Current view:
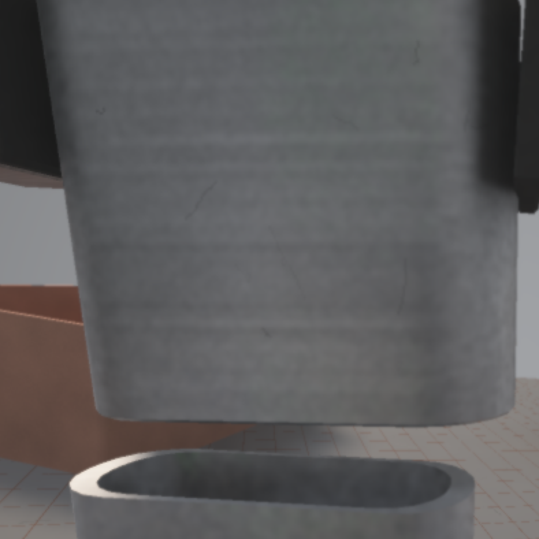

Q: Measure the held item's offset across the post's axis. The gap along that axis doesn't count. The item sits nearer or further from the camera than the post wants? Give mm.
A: Further, 6.9 mm.
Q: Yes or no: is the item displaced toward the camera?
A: No
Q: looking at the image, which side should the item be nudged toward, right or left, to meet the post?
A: left
